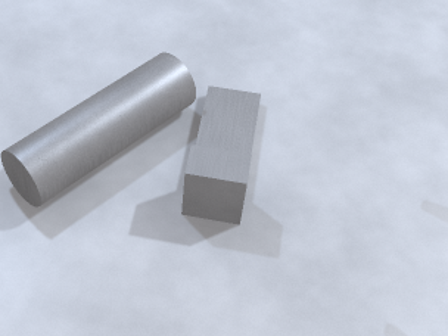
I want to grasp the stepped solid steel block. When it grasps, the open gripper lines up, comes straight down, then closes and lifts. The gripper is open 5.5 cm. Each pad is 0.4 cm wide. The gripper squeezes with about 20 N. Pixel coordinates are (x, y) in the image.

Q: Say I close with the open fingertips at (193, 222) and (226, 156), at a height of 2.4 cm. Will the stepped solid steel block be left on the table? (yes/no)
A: no
